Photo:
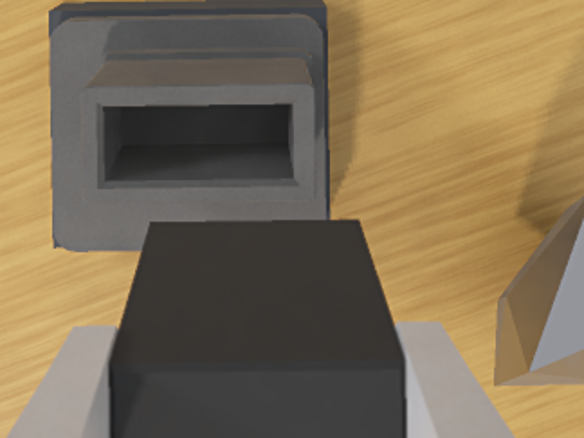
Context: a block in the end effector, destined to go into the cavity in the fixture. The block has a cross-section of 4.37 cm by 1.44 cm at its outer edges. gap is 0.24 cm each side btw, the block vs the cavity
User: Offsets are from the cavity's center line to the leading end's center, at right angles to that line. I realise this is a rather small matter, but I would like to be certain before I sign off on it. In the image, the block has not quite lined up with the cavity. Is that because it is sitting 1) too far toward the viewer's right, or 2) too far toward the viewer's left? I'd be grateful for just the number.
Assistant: 1

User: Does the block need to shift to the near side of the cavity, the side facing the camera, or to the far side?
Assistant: near

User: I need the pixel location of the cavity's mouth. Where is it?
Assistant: (198,144)

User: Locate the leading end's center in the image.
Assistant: (255,252)

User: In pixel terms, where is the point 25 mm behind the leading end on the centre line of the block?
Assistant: (256,311)

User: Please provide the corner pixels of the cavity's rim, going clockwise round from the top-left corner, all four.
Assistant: (102,107), (293,105), (294,180), (103,183)

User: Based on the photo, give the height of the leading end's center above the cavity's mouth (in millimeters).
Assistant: 36.9

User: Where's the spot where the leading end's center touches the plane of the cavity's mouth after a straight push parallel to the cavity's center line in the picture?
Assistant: (254,191)

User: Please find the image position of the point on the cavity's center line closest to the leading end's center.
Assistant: (187,195)
